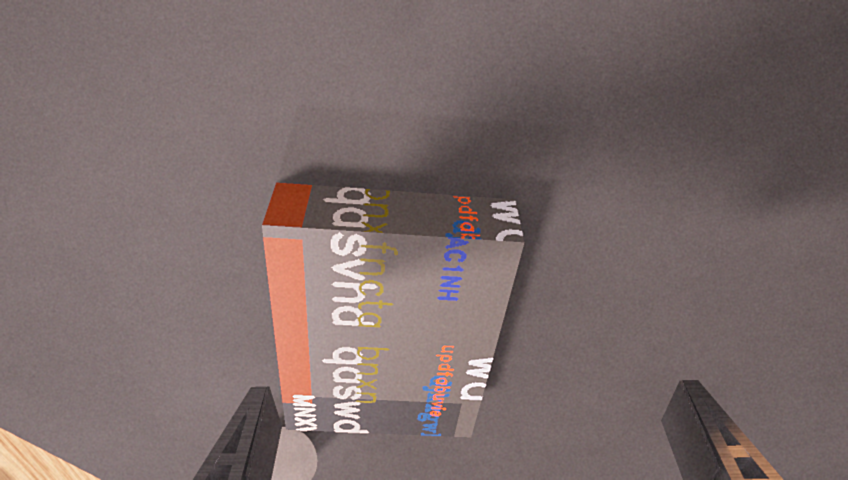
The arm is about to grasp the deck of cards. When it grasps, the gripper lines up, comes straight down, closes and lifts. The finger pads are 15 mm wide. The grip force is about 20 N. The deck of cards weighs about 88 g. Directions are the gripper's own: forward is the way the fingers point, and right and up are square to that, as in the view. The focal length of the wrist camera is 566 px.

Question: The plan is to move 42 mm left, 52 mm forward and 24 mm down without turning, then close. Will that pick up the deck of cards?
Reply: No.

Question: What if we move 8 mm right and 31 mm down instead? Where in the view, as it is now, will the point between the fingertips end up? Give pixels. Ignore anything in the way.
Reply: [500, 473]

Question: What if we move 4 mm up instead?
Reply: [473, 394]

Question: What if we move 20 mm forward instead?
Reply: [466, 334]
